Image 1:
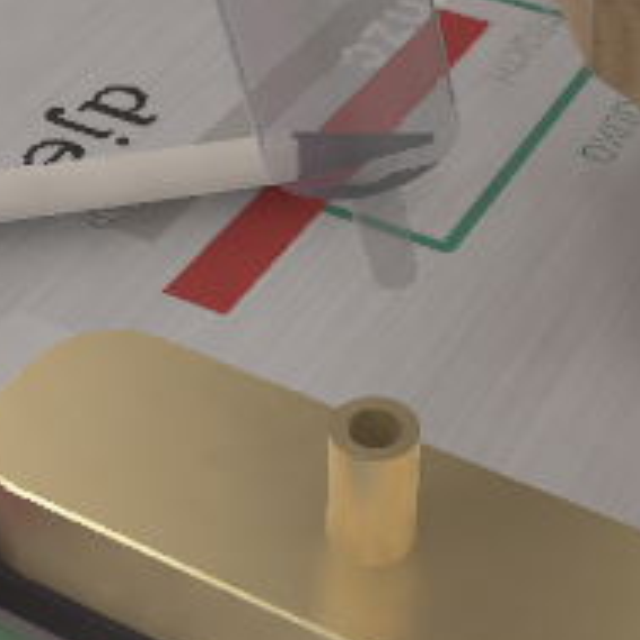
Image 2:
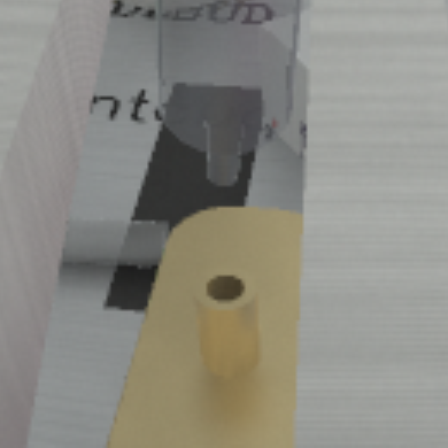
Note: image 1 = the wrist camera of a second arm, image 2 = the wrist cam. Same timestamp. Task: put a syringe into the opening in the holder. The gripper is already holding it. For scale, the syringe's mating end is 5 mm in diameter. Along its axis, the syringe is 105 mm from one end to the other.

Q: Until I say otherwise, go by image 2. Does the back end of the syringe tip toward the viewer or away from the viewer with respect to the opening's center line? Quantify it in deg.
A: 13° toward

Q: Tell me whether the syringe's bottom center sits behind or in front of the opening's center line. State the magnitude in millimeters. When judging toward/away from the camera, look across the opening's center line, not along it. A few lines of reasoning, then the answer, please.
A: Image 2: bottom at x=223, y=174, opening at x=225, y=288
Image 1: bottom at x=396, y=275, opening at x=374, y=428
Let g be the gap along the axis, d the offset away from image 2's camera, and s the offset to the right in image 2
s ≈ 0.9 mm
In image 2 it looks 15.7 mm out along the axis: 0.7 g + 0.72 d = 15.7
In image 1 it looks 1.5 mm across the axis (right is positive): 0.97 d - 0.26 s = 1.5
Solving: g = 20.6 mm, d = 1.8 mm
Answer: 1.8 mm behind

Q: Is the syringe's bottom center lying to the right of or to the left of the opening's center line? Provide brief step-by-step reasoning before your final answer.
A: Bottom at x=223, y=174, opening at x=225, y=288
Gap along the axis ≈ 20.7 mm
Pushed straight in, it lands at x=230, y=279
Its miss has a component of 6.4 px to the right
Scale that way ≈ 6.97 px/mm
Offset = 6.4 / 6.97 = 0.9 mm
Answer: right

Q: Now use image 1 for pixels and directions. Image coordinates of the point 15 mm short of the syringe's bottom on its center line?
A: x=361, y=141

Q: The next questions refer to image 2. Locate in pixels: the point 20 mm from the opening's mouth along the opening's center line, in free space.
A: x=217, y=187

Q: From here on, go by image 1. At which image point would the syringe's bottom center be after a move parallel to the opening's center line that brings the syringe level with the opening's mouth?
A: x=389, y=438
